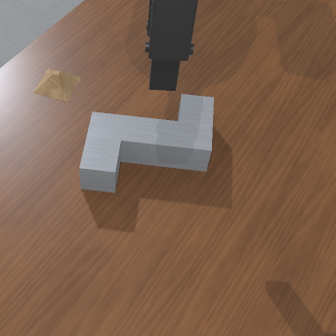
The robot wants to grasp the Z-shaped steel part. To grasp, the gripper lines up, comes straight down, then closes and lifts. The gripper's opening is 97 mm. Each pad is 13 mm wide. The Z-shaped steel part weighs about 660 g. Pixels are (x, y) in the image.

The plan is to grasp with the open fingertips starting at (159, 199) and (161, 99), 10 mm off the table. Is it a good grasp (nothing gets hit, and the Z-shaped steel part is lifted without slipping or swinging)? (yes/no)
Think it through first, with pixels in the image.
Way in: clear.
The fingers overlap it by 13 mm from their tips.
Width at the pads: 25 mm
Once gripped, the pads press on it head-on.
Weight: about 660 g
Center of mass: (149, 141), 9 mm horizontally from the middle of where it's gripped
The pads can hold that.
Answer: yes
